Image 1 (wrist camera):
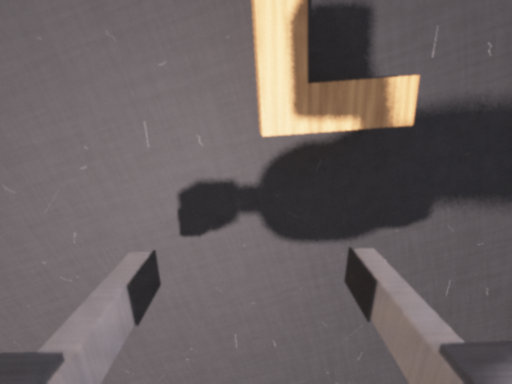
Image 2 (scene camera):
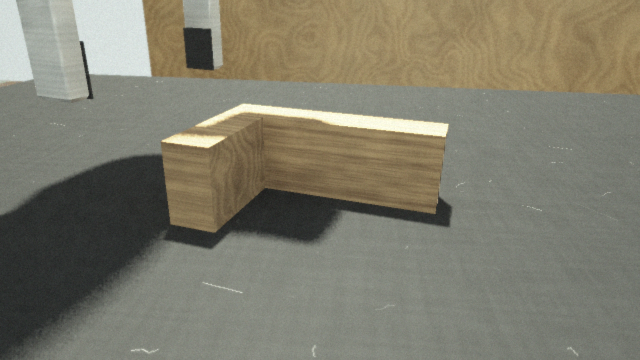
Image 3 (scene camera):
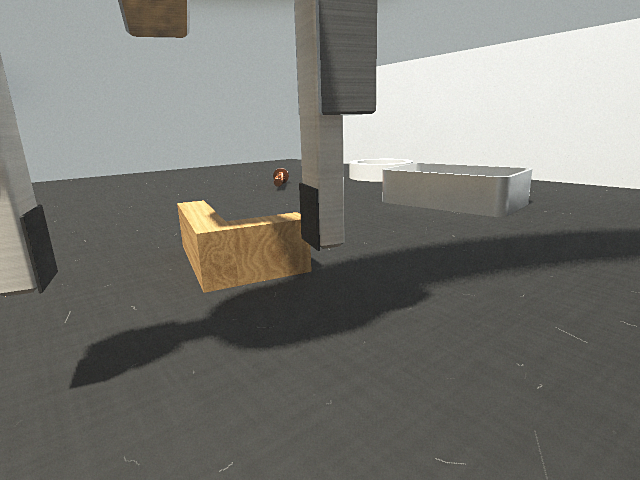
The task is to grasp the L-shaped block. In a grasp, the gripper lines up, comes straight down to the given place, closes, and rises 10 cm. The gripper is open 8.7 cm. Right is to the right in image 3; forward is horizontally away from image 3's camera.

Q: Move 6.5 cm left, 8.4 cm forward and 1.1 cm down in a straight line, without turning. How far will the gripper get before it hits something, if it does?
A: About 5.3 cm
